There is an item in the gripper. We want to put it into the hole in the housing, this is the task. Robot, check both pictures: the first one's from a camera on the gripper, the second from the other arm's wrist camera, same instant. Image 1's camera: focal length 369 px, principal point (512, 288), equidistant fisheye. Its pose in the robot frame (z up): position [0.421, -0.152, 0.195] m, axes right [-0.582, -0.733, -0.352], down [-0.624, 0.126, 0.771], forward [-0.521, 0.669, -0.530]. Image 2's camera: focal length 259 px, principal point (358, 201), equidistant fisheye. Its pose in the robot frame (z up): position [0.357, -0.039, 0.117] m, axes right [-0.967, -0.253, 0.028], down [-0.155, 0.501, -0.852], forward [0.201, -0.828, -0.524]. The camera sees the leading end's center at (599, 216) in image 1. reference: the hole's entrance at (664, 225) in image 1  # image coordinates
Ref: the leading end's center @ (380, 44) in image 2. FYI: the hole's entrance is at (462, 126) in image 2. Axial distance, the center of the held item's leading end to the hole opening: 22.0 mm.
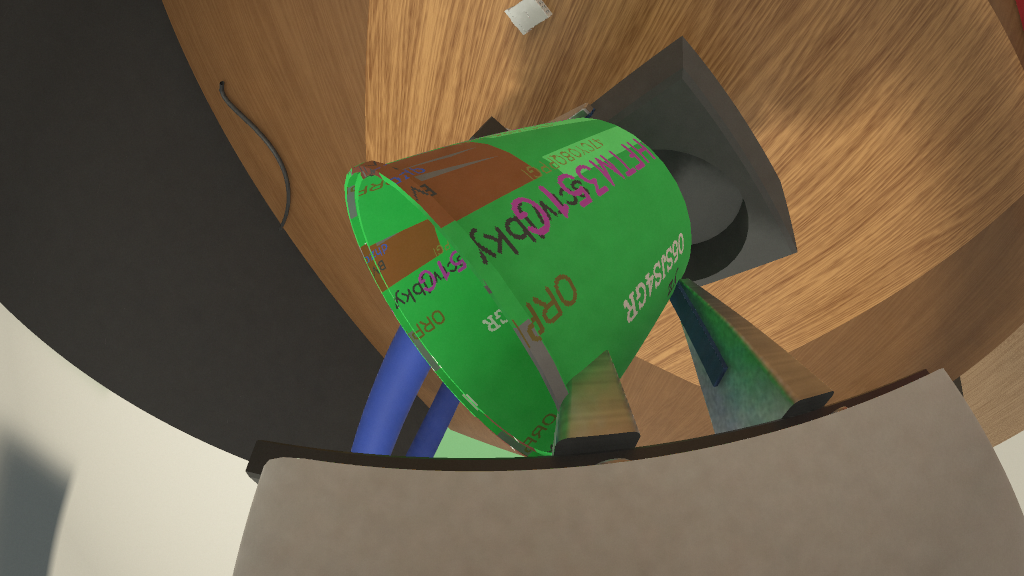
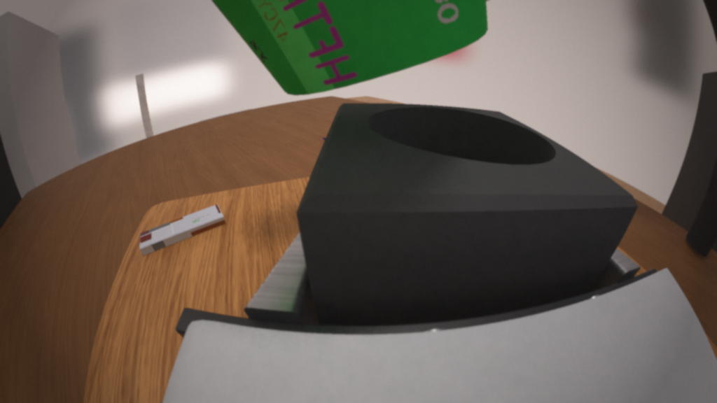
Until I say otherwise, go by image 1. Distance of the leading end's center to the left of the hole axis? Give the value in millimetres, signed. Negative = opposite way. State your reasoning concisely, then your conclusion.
Leading end at (599, 216), hole at (664, 225)
Gap along the axis ≈ 22.0 mm
Pushed straight in, it lands at (614, 173)
Its miss has a component of 60.8 px to the left
Scale that way ≈ 3.09 px/mm
Offset = 60.8 / 3.09 = 19.7 mm
=> 19.7

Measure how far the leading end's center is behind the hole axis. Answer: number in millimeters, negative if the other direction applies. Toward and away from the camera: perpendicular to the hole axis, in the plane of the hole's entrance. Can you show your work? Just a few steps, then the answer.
Image 1: leading end at (599, 216), hole at (664, 225)
Image 2: leading end at (380, 44), hole at (462, 126)
Let g be the gap along the axis, d the offset away from image 1's camera, and s the offset to the right in image 1
s ≈ -19.7 mm
In image 1 it looks 0.5 mm out along the axis: 0.64 g + 0.76 d + 0.09 s = 0.5
In image 2 it looks 19.0 mm out along the axis: 0.98 g - 0.09 d + 0.2 s = 19.0
Solving: g = 22.0 mm, d = -15.5 mm
=> -15.5

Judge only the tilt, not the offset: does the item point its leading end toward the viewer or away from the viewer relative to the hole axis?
away

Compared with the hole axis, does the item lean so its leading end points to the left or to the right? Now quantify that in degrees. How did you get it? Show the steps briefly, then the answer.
Leading end at (599, 216)
50 mm back along its center line: (447, 325)
If it were straight, that would be at (535, 384)
The difference has a component of 101.8 px to the left
At about 4.94 px/mm, that's 101.8 / 4.94 = 20.6 mm
Its rear end leans asin(20.6 / 50) = 24° that way, so its leading end points to the right
=> right, 24 degrees
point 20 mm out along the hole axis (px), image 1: (658, 267)
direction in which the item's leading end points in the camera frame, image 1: [0.73, -0.53, 0.43]
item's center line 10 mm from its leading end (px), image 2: (366, 9)
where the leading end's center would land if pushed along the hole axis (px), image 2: (379, 124)
